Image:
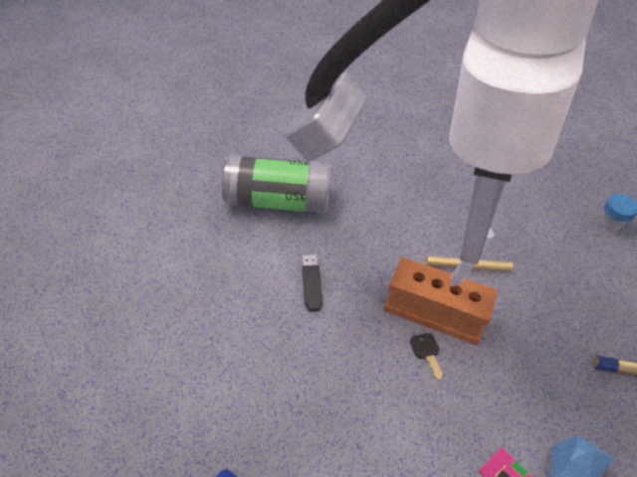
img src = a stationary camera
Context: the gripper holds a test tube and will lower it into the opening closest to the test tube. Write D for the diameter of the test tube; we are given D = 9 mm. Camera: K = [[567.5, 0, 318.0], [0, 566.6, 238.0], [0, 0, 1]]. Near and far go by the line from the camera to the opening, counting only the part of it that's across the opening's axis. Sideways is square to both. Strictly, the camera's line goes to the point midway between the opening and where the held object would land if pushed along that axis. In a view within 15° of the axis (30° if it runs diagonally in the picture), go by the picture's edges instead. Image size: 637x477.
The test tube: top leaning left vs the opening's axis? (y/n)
No

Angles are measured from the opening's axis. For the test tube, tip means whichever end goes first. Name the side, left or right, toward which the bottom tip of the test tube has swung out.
left

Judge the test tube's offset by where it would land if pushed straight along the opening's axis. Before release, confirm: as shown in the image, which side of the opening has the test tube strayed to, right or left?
Left

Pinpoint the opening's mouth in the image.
[455, 290]

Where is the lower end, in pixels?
[453, 285]

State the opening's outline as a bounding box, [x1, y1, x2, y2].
[449, 284, 462, 295]

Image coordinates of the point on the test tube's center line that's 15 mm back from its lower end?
[460, 274]

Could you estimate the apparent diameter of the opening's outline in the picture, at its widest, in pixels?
13

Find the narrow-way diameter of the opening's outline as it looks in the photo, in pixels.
10

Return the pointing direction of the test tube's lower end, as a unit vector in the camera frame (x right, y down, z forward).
[-0.16, 0.59, 0.79]

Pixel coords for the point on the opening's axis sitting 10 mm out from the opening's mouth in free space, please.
[458, 282]

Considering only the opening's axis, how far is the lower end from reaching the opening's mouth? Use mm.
5 mm

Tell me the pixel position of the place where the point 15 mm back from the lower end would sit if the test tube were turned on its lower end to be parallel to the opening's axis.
[457, 273]

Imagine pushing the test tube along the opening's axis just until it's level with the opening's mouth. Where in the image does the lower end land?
[451, 289]

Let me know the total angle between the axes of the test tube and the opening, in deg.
8

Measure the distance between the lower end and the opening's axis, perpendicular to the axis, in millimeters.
3
